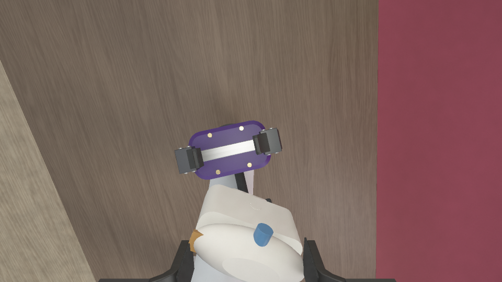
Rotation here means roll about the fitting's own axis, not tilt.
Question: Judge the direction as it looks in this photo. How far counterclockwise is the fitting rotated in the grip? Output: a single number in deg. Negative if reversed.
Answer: -23

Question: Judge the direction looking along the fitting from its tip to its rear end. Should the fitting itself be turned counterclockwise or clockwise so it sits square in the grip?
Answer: Clockwise

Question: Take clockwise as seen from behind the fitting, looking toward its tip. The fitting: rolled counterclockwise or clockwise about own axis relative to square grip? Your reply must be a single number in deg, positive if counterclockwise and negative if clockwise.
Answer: -23

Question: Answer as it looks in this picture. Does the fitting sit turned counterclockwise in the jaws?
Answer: No

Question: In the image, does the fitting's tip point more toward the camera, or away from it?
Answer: Away
